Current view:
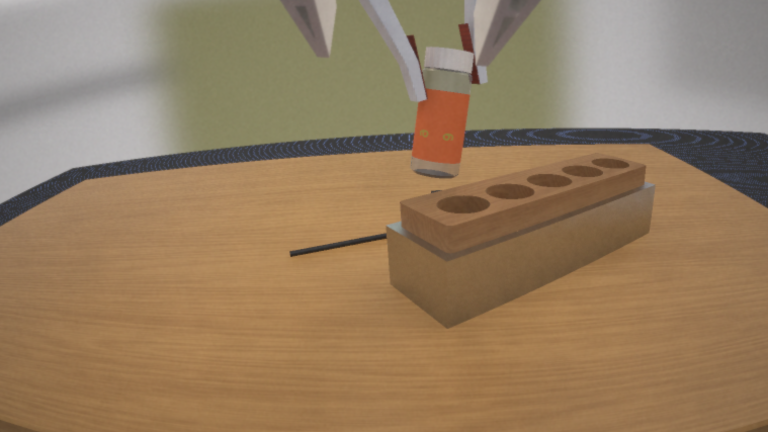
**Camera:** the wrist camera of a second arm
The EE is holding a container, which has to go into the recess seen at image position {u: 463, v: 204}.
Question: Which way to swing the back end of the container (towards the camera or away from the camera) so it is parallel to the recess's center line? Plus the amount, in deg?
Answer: towards, 5 degrees

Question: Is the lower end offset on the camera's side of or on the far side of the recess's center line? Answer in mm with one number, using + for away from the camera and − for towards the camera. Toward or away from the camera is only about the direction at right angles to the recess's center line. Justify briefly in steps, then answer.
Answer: Lower end at (433, 173), recess at (463, 204)
Gap along the axis ≈ 18.2 mm
Pushed straight in, it lands at (435, 201)
Its miss has a component of 3.3 px away from the camera
Scale that way ≈ 0.53 px/mm
Offset = 3.3 / 0.53 = 6.2 mm
Answer: +6.2

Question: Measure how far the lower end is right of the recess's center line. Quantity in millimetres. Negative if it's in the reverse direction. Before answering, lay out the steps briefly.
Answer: Lower end at (433, 173), recess at (463, 204)
Gap along the axis ≈ 18.2 mm
Pushed straight in, it lands at (435, 201)
Its miss has a component of 28.2 px left
Scale that way ≈ 1.6 px/mm
Offset = 28.2 / 1.6 = 17.6 mm
Answer: -17.6
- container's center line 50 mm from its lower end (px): (444, 93)
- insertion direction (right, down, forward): [0.08, 0.92, 0.37]
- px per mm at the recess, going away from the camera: 0.5
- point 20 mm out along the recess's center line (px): (462, 172)
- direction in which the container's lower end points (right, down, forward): [-0.11, 0.94, 0.31]
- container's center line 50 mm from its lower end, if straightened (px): (429, 92)
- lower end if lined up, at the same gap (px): (462, 175)
